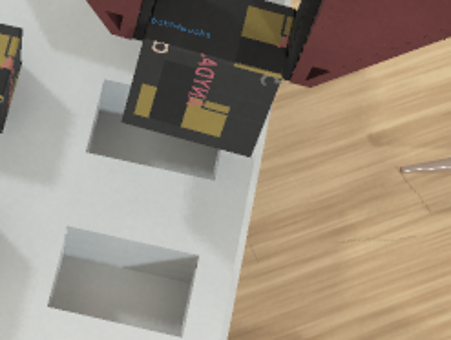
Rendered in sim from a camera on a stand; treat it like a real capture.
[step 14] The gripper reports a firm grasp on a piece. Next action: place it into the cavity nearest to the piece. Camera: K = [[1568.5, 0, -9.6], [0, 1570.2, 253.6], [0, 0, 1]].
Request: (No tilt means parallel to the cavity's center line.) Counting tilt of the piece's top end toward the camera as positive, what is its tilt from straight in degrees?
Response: -6°

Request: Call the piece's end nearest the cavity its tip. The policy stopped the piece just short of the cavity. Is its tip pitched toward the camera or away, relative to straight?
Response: Its tip is pitched toward the camera.

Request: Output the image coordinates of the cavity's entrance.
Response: (158, 129)

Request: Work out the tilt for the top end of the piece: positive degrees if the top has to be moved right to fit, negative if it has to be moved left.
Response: -2°

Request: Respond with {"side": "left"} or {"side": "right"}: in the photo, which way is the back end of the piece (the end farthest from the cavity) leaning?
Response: {"side": "right"}

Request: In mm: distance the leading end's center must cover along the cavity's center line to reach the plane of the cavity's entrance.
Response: 14 mm

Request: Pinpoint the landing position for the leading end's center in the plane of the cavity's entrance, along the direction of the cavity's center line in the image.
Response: (185, 140)

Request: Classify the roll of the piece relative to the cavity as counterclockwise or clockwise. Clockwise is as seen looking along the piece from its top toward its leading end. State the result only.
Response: clockwise

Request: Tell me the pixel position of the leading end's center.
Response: (193, 107)

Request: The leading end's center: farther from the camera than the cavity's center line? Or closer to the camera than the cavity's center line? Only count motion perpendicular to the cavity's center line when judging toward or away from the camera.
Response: closer

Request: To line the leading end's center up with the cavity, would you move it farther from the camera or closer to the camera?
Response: farther

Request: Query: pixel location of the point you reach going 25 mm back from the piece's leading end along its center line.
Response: (218, 32)
